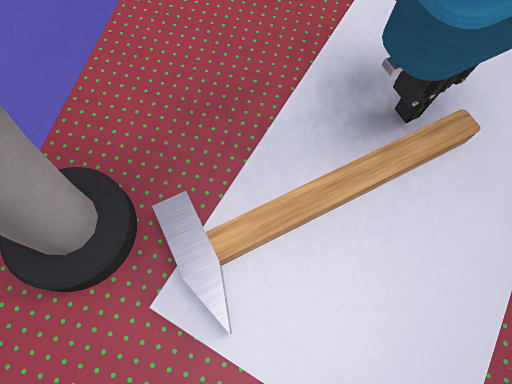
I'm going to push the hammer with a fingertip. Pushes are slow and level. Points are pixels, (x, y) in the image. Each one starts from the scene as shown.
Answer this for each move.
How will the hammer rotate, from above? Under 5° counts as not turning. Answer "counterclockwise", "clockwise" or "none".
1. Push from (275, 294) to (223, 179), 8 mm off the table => counterclockwise
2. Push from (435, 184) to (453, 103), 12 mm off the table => counterclockwise
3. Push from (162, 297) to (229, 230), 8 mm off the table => none
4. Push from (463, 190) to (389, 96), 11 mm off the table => counterclockwise
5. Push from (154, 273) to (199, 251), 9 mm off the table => none
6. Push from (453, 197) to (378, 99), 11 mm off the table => counterclockwise
